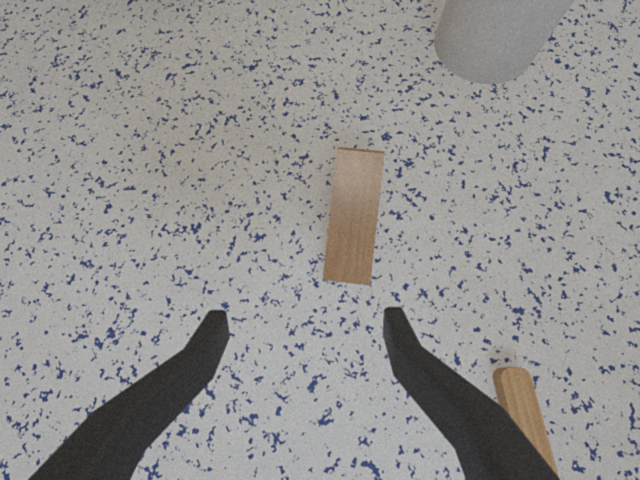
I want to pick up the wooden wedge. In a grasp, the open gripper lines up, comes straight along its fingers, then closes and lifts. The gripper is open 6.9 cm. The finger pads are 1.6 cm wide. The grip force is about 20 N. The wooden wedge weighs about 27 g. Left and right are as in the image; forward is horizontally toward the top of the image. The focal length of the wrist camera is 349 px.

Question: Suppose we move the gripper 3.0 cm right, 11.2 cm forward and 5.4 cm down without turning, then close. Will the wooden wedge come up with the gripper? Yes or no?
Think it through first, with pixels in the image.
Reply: Open fingertips: (305, 166) and (405, 163)
Their height above the table: 2.5 cm
Way in: clear.
The fingers overlap it by 0.5 cm from their tips.
Width at the pads: 3.3 cm
Once gripped, the pads press on it about 10° from head-on.
Weight: about 27 g
Center of mass: (354, 202)
The pads can hold that.
Answer: Yes

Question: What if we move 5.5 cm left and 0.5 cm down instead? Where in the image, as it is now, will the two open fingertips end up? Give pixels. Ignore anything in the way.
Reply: (115, 326) and (262, 323)

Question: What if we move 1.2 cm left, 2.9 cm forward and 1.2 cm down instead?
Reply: (215, 269) and (351, 266)

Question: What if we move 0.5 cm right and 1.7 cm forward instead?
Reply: (243, 287) and (392, 284)

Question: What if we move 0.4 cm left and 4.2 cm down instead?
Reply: (241, 331) and (364, 329)
